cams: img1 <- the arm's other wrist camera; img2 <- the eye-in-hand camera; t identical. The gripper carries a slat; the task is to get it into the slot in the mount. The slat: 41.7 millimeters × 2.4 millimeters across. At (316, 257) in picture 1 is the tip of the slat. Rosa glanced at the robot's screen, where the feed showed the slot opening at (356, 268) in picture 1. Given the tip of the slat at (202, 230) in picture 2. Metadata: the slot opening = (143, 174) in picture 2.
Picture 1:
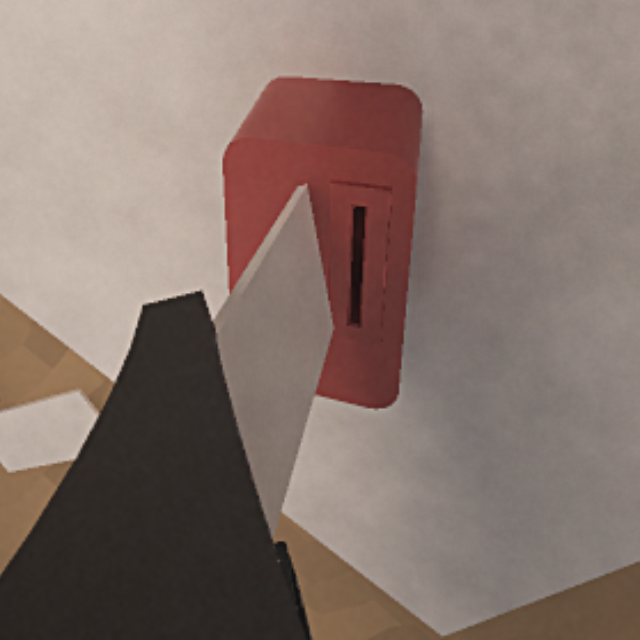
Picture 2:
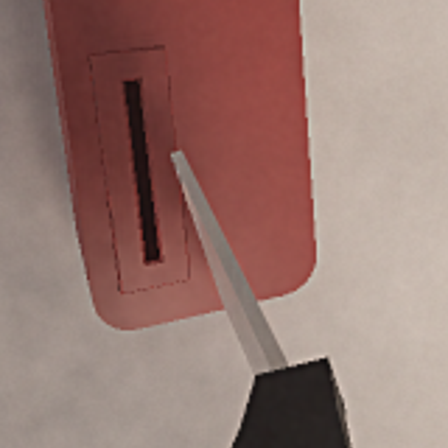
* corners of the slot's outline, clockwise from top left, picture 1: (353, 206), (365, 208), (359, 325), (348, 323)
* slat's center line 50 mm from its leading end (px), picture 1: (274, 358)
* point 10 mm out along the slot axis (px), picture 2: (150, 186)
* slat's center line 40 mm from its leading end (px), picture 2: (259, 352)
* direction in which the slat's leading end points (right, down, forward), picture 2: [-0.36, -0.41, 0.84]
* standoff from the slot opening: 12 mm
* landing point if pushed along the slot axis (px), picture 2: (191, 212)
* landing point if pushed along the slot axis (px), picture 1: (323, 232)
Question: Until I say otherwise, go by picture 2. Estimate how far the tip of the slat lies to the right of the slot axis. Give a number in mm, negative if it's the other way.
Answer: 11
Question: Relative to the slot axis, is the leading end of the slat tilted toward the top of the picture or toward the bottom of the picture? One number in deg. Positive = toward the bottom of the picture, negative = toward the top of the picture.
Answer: -13
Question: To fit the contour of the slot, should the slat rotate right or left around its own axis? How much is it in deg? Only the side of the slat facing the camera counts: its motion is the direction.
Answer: right, 13 degrees
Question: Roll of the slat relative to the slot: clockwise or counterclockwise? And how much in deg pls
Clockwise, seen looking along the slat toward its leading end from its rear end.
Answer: counterclockwise, 13 degrees
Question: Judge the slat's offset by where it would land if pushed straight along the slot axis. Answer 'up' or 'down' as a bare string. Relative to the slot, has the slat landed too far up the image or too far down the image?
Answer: down
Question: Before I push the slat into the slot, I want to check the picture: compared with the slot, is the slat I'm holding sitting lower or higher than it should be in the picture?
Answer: lower
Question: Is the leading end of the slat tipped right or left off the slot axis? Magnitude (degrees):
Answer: left, 1 degree
